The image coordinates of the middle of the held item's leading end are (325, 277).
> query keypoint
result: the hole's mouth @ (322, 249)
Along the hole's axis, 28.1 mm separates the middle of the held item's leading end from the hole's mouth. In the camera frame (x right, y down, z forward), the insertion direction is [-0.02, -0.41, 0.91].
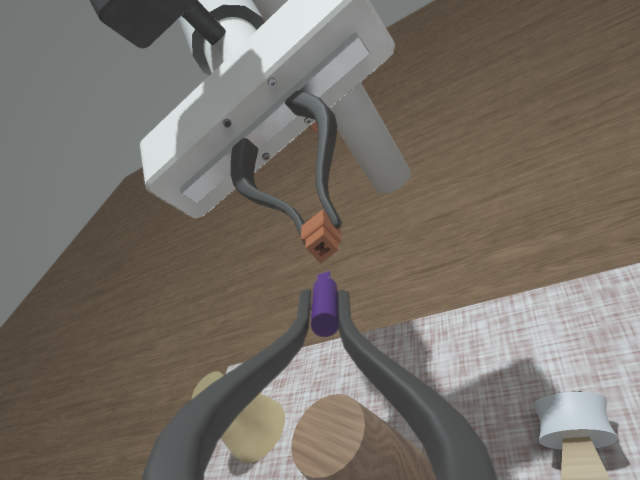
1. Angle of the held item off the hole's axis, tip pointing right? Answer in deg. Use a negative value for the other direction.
2.1
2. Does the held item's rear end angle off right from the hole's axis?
No
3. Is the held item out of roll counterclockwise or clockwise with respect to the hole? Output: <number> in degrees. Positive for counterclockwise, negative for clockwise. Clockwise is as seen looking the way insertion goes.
-19.8
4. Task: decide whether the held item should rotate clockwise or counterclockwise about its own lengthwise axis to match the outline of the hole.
Counterclockwise
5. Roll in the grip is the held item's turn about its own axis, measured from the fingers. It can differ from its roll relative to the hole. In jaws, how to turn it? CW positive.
+20.8°
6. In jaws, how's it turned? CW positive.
-20.8°
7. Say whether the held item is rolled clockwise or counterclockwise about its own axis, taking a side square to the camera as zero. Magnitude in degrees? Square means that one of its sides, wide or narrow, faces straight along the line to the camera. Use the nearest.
20.6° counterclockwise
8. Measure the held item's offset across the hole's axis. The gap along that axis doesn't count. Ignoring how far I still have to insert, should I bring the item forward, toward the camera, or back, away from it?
I should bring it back.
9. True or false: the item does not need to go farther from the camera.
False
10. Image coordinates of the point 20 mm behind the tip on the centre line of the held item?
(325, 306)
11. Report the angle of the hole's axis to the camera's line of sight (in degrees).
25.2
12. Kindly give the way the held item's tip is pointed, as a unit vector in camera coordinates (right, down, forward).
[0.02, -0.37, 0.93]
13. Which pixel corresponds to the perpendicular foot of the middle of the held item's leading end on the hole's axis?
(323, 283)
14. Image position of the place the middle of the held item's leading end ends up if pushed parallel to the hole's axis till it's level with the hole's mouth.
(323, 244)
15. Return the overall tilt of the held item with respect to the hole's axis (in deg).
3.3
